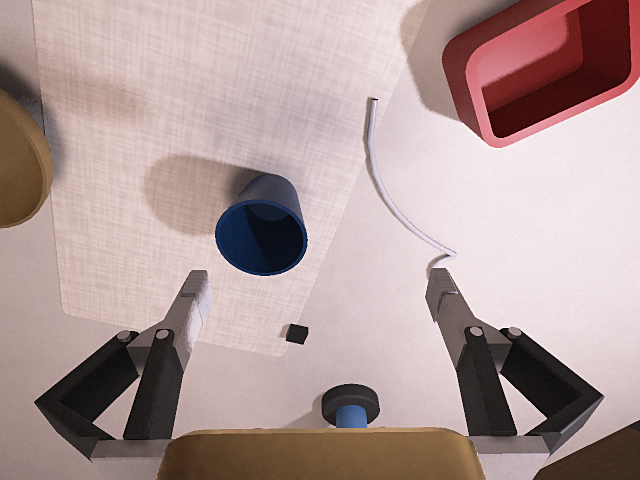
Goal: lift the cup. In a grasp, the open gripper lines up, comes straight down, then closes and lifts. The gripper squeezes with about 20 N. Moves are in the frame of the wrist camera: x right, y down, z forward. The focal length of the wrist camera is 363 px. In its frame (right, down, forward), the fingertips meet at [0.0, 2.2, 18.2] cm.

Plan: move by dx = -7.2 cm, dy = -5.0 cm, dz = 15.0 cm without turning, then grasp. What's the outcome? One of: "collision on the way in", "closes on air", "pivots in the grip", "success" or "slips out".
collision on the way in

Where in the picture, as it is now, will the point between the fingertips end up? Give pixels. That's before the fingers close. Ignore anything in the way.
[241, 209]

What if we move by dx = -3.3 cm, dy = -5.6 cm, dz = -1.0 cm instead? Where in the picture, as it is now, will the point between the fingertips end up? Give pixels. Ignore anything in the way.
[250, 169]

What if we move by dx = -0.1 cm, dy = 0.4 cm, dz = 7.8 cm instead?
[318, 275]
